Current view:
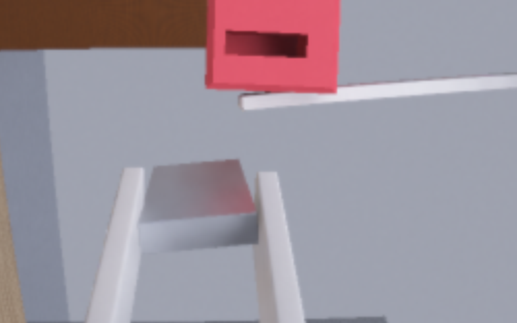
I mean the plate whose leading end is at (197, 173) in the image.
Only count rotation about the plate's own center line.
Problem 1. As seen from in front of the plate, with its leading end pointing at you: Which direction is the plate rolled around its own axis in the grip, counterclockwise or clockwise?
clockwise

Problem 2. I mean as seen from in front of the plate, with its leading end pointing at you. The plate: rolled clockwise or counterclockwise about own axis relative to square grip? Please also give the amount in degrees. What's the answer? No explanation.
7° clockwise

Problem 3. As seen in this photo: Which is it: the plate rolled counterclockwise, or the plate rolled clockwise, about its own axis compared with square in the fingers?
counterclockwise
